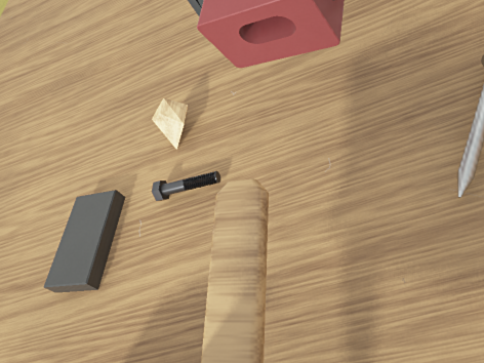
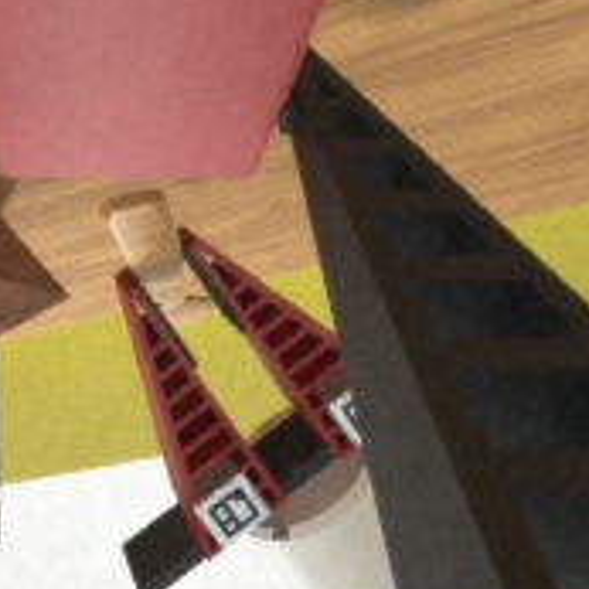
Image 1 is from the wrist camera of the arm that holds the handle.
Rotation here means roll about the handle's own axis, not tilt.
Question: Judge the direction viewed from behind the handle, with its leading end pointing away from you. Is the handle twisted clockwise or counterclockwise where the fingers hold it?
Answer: Counterclockwise
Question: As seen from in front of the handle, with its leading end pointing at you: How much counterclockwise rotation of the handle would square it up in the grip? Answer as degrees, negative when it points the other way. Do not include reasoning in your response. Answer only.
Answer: 23
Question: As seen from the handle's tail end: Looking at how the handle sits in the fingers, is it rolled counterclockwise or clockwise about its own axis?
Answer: Counterclockwise
